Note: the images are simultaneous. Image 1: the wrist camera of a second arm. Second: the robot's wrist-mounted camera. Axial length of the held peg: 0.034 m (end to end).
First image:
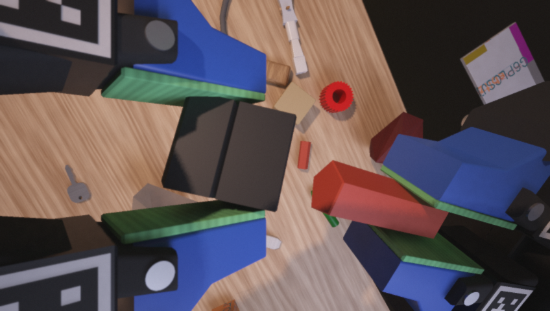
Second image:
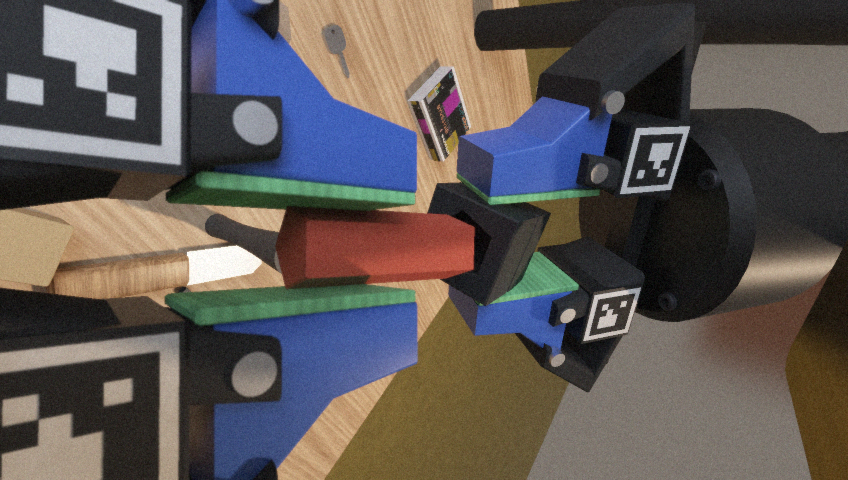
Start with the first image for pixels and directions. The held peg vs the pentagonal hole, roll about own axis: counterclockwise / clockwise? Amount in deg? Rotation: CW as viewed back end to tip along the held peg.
Counterclockwise, 25°
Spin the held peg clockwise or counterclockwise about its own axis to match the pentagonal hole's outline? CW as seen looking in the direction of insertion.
Clockwise
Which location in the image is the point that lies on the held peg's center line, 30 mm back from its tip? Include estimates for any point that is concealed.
(416, 212)
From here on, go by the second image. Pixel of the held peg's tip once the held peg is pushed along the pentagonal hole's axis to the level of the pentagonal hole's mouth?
(477, 240)
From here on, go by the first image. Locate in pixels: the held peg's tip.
(324, 187)
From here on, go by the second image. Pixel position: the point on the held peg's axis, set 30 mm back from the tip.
(314, 247)
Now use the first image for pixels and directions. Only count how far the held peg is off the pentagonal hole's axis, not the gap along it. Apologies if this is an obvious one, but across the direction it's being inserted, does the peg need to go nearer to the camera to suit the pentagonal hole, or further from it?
further
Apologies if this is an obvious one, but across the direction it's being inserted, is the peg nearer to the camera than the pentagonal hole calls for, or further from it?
nearer
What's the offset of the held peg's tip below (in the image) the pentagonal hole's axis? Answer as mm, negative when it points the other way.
2
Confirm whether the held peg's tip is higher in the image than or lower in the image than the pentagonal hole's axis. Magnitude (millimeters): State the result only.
Lower, 2 mm
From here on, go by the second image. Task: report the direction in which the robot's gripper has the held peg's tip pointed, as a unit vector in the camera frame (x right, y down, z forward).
[0.76, 0.01, 0.64]
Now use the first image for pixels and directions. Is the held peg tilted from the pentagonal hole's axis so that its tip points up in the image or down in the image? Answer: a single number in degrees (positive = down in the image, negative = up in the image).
-2
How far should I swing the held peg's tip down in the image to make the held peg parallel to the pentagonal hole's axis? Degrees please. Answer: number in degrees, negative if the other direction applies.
2
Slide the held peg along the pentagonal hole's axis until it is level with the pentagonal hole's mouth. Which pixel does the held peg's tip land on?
(281, 178)
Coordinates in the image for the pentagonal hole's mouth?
(281, 168)
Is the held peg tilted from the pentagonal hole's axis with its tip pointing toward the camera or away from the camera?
Toward
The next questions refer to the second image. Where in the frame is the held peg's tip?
(454, 247)
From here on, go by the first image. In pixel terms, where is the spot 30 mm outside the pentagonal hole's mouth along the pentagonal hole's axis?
(398, 194)
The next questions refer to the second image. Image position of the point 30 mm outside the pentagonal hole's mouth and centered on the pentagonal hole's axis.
(376, 270)
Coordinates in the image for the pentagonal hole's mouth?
(460, 244)
